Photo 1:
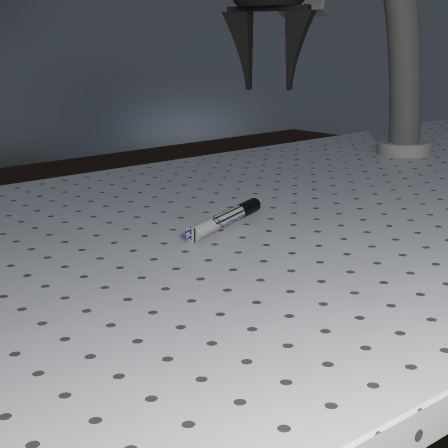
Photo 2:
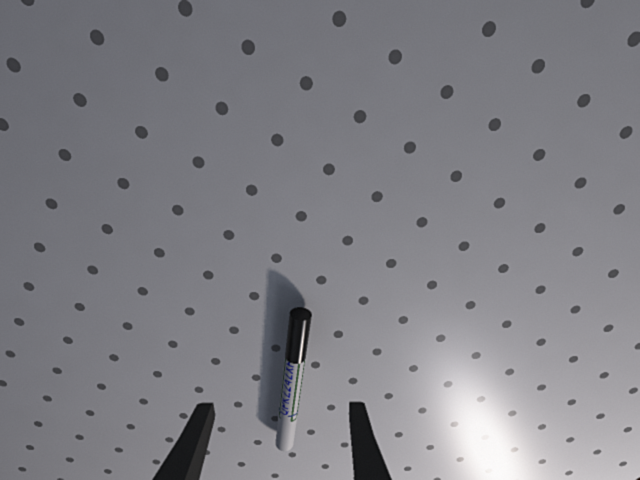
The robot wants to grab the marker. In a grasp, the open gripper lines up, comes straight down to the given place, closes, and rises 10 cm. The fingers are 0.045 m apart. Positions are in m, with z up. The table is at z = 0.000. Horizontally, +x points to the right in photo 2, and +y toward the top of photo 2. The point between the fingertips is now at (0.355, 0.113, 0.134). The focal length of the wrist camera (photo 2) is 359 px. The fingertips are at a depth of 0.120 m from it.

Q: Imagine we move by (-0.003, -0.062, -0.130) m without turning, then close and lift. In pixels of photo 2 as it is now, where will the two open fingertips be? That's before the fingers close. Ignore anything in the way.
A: (266, 318) and (327, 317)

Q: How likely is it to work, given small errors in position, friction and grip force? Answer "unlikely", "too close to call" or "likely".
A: likely

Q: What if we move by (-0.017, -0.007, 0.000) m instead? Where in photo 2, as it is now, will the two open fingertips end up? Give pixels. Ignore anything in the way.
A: (168, 422) and (300, 421)

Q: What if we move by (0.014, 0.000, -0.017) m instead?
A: (263, 369) and (382, 368)

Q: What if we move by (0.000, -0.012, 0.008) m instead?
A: (212, 455) and (349, 453)
